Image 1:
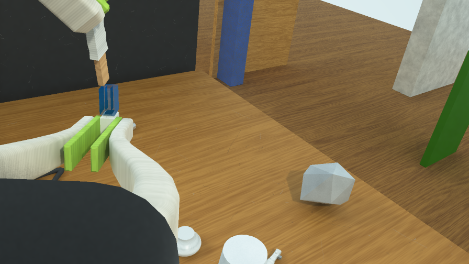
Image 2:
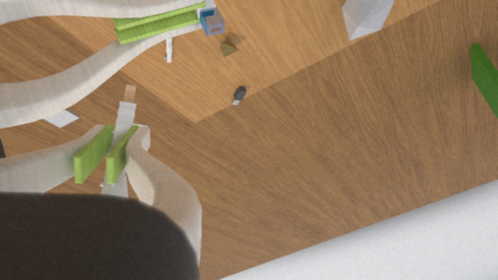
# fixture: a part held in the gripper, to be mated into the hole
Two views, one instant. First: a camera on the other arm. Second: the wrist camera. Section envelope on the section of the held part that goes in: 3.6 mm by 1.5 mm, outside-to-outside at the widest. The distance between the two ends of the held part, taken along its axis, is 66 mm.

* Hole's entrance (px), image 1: [108, 86]
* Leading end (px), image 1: [103, 82]
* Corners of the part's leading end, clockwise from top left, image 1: [104, 77], [109, 78], [103, 86], [98, 85]
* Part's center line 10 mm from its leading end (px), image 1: [98, 48]
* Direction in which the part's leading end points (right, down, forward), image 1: [-0.09, 0.73, 0.68]
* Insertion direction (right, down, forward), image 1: [-0.09, 0.93, 0.36]
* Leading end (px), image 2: [131, 86]
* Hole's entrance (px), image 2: [216, 29]
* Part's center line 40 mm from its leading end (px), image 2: [113, 182]
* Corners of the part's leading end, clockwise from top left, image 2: [126, 84], [136, 86], [136, 88], [126, 86]
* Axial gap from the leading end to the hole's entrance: 12 mm
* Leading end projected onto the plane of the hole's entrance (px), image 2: [123, 63]
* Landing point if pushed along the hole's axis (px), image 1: [105, 125]

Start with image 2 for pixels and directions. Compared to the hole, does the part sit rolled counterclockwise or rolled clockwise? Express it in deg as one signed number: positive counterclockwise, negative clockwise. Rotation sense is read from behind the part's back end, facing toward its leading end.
-12

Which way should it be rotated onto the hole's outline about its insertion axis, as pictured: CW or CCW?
CCW

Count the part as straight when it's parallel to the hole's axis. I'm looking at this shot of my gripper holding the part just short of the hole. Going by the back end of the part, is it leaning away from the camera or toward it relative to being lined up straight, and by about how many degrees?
Toward the camera, 6°

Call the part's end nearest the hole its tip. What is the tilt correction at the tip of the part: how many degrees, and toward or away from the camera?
6° toward the camera

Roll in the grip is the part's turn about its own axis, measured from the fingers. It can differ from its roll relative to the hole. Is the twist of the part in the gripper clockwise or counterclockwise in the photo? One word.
clockwise

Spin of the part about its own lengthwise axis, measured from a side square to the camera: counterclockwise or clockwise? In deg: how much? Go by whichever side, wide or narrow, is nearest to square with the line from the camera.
Unclear from this view: somewhere between 18° clockwise and 18° counterclockwise. I'd look again from closer, or from another side.

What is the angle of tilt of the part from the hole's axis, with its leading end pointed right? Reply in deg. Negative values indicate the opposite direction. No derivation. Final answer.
+21

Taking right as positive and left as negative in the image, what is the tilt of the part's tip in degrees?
21°

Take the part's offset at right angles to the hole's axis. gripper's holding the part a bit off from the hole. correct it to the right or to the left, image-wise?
to the right

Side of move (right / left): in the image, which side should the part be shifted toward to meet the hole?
Right
